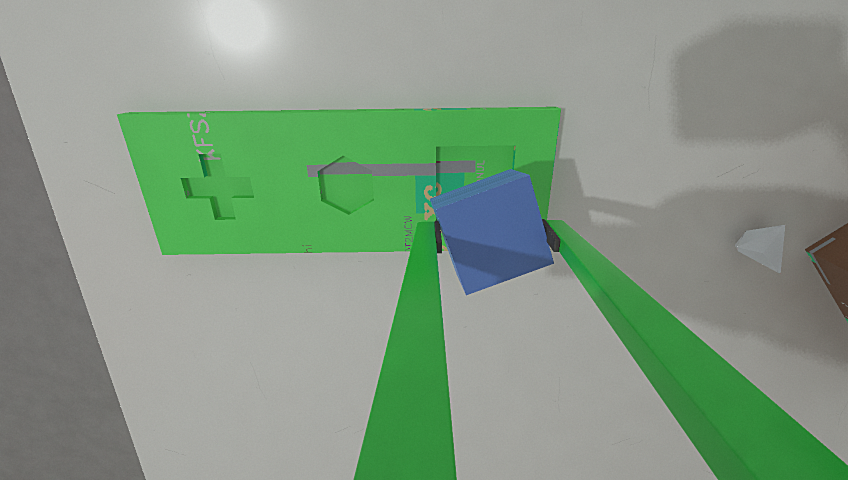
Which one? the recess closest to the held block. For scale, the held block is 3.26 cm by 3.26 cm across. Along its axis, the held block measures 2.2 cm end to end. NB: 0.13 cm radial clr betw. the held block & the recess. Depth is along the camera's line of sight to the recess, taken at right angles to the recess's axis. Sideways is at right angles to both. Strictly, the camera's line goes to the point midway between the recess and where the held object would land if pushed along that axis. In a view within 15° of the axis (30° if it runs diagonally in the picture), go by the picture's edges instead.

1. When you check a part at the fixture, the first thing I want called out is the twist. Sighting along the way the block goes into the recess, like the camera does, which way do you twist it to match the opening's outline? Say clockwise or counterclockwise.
clockwise
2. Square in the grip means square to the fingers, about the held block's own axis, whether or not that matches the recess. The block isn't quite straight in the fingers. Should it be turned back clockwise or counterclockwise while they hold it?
It should be turned back clockwise, 19 degrees.
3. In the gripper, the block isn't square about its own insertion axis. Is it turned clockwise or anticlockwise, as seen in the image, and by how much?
anticlockwise, 19°
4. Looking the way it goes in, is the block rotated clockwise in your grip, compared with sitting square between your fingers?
No
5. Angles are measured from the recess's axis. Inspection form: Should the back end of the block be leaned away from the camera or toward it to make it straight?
The back end should be leaned 8° away from the camera.
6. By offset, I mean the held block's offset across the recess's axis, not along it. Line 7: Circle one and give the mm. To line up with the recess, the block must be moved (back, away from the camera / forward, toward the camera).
Forward, toward the camera, 5 mm
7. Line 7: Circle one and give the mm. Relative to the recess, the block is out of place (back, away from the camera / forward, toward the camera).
Back, away from the camera, 5 mm
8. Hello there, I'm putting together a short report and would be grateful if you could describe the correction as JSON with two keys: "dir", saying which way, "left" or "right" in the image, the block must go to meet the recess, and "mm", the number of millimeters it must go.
{"dir": "right", "mm": 3}
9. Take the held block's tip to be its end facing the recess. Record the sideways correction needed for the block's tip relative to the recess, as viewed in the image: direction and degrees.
Right, 7°
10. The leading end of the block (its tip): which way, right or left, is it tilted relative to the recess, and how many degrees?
Left, 7°
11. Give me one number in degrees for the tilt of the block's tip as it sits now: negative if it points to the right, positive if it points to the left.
+7°
